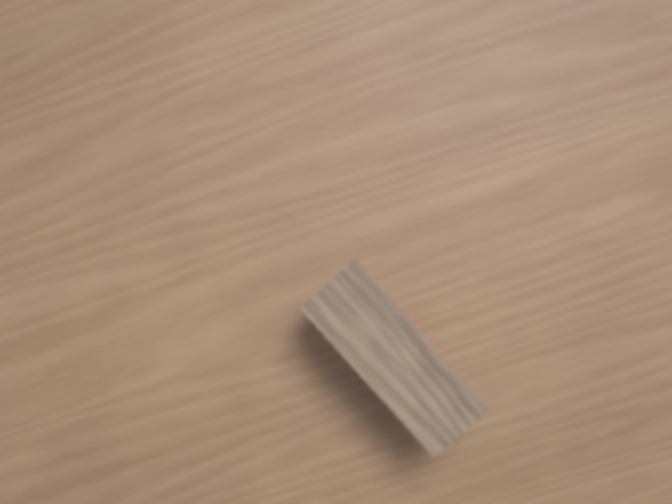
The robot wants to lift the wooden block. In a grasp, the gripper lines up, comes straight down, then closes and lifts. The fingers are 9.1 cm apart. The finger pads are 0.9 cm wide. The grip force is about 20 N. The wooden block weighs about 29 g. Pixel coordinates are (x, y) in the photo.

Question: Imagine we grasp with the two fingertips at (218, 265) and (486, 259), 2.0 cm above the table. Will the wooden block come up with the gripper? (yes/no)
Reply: no
